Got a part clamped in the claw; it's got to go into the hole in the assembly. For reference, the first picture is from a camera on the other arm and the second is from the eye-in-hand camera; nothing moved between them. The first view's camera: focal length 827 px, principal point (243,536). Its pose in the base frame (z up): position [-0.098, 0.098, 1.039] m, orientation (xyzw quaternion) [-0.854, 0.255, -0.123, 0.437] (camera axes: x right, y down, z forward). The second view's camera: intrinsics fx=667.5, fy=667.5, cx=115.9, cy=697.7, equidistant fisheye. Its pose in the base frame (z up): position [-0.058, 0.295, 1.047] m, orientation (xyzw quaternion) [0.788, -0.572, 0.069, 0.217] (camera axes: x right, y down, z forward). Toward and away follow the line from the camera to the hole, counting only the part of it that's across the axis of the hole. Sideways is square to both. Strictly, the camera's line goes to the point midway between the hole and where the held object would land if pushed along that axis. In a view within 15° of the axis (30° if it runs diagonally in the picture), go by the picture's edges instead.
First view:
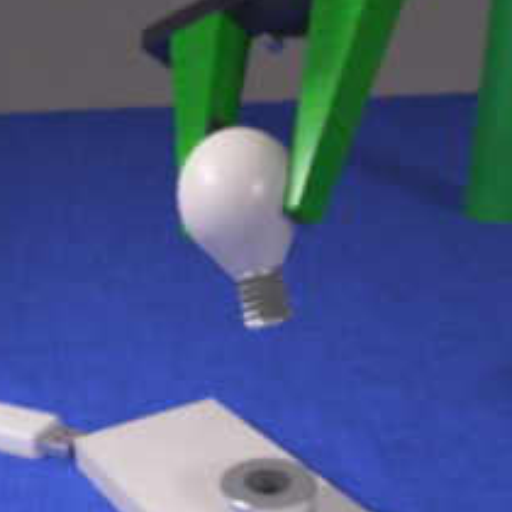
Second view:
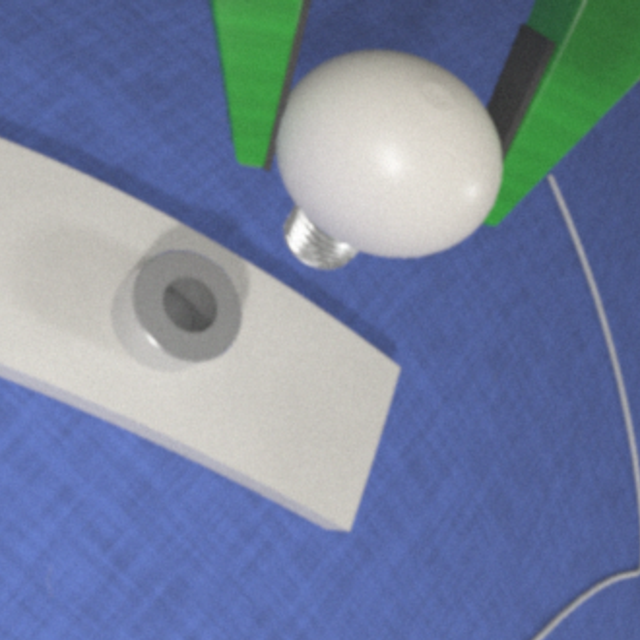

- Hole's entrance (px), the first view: (268,481)
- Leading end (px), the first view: (270,321)
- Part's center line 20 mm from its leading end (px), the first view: (249,233)
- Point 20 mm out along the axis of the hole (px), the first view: (268,413)
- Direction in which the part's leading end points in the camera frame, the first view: [0.25, 0.90, 0.37]
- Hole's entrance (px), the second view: (190,304)
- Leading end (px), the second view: (319,238)
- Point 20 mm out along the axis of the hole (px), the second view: (240,278)
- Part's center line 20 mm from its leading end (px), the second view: (365,180)
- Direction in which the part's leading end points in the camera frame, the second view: [-0.03, -0.24, 0.97]
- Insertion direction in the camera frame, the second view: [-0.36, -0.26, 0.90]
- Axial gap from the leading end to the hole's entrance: 43.9 mm
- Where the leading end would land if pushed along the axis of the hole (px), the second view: (190,303)
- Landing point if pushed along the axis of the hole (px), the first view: (268,480)
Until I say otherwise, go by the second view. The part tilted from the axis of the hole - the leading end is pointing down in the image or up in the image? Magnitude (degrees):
13.0° down
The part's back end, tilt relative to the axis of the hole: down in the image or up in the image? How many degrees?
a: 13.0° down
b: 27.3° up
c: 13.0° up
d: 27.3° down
c
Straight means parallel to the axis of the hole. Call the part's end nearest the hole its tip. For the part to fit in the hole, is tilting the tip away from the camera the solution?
No
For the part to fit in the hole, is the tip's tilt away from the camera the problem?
Yes
